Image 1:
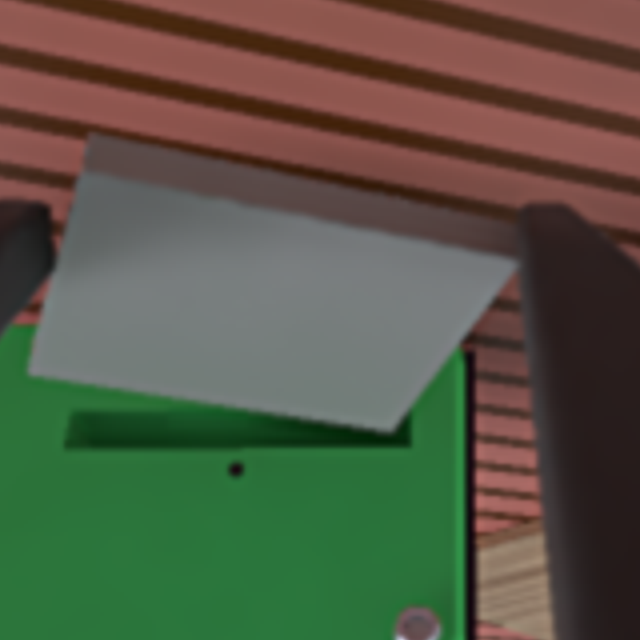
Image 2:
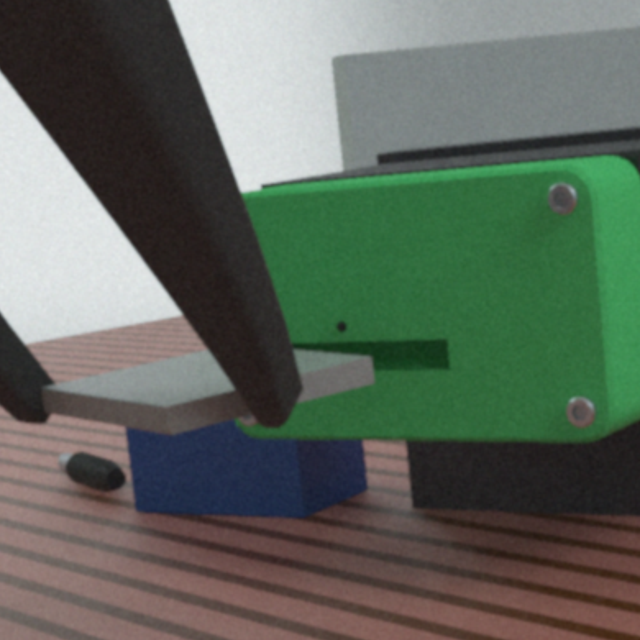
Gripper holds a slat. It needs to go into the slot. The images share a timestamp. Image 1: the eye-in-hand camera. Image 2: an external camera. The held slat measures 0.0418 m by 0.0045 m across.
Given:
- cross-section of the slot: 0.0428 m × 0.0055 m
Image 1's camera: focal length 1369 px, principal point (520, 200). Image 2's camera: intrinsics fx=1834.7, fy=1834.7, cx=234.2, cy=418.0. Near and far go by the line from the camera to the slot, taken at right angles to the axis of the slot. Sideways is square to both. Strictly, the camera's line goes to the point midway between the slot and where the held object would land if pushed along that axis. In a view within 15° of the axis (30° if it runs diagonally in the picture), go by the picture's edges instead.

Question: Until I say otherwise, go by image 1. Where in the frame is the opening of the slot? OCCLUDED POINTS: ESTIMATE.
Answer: (240, 428)

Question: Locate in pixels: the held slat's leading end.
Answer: (219, 387)

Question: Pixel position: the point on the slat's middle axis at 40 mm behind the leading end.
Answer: (314, 200)

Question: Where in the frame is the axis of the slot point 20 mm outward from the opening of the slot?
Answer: (217, 355)

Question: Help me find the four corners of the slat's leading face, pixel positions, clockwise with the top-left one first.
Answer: (34, 339), (392, 398), (390, 431), (27, 375)

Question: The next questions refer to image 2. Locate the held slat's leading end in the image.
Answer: (300, 362)

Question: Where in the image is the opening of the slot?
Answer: (345, 356)

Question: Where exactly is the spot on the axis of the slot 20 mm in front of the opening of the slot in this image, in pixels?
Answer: (283, 376)

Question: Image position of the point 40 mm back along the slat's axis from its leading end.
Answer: (102, 409)

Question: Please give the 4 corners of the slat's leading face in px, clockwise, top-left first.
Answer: (233, 344), (372, 356), (375, 383), (236, 367)

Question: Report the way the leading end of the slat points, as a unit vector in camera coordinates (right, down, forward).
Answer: [0.83, -0.21, 0.52]

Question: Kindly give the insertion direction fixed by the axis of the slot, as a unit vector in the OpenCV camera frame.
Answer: [0.58, -0.19, 0.79]

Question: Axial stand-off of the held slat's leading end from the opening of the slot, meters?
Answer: 0.0149 m

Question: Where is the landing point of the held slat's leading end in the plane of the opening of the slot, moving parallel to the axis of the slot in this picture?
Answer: (346, 348)

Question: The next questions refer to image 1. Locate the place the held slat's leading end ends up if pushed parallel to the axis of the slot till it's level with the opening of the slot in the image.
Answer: (236, 439)

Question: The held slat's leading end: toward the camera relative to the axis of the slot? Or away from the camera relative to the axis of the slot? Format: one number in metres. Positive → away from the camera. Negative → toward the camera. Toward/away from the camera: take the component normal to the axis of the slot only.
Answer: -0.0013

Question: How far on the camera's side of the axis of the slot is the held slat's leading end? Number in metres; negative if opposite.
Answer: 0.0013

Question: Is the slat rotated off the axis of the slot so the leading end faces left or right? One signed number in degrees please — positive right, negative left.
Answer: -20

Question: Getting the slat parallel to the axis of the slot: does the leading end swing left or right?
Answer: Right
